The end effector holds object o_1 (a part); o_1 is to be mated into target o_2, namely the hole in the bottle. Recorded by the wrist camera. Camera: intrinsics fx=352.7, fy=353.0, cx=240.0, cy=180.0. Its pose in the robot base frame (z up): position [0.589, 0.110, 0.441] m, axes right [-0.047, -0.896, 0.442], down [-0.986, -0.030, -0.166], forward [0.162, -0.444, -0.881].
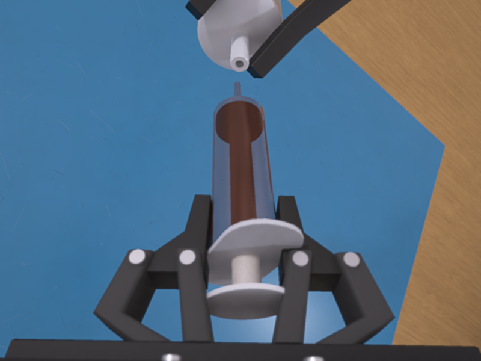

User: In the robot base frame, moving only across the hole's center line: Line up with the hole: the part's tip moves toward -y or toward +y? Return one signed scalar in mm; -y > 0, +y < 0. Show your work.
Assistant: Move to the right ≈ 0.8 mm, along [-0.08, -0.90, 0.42]
Move further from the camera ≈ -4.7 mm, along [-0.48, -0.34, -0.81]
y: 0.8 × -0.9 + -4.7 × -0.34 = 0.9 mm
=> -0.9
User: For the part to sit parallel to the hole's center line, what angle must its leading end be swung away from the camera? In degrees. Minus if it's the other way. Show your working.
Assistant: If it were straight, the part would be seen about 37° from end-on
It's seen about 37° from end-on
Its rear end leans 37 - 37 = 0°
=> 0
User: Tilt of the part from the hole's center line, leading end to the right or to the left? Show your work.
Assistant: Leading end at (237, 84)
50 mm back along its center line: (241, 161)
If it were straight, that would be at (234, 161)
The difference has a component of 6.4 px to the right
At about 2.5 px/mm, that's 6.4 / 2.5 = 2.6 mm
Its rear end leans asin(2.6 / 50) = 3° that way, so its leading end points to the left
=> Left
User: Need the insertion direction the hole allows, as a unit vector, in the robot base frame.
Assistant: [0.88, -0.26, -0.40]
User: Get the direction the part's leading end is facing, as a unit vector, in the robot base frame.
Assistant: [0.88, -0.22, -0.43]
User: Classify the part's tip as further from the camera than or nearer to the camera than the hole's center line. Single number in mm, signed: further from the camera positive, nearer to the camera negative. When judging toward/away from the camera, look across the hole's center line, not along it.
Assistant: 4.7
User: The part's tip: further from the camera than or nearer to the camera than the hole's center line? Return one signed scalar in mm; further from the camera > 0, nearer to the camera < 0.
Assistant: 4.7
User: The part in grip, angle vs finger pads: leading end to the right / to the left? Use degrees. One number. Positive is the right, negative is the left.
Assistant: -3
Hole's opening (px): (239, 64)
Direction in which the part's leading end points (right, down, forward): [-0.04, -0.79, 0.62]
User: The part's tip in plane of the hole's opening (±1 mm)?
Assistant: No
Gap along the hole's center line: 9.6 mm
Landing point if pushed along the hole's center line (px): (237, 72)
